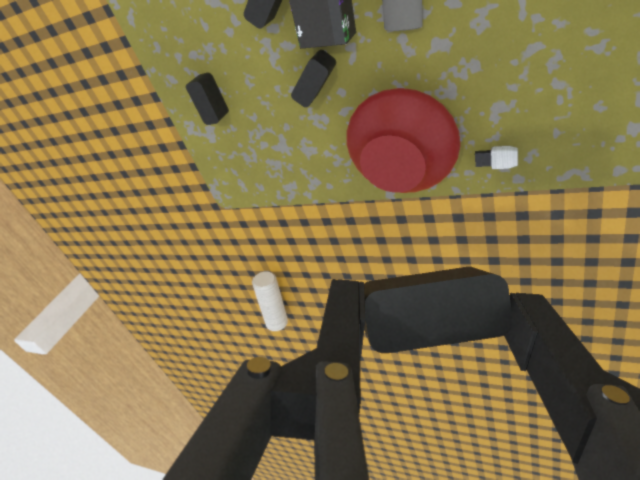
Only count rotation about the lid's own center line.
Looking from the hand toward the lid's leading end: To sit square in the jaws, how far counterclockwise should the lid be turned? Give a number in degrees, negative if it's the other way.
-12
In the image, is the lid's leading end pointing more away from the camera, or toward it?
Away
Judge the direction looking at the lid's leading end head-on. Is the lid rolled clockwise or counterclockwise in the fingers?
Clockwise
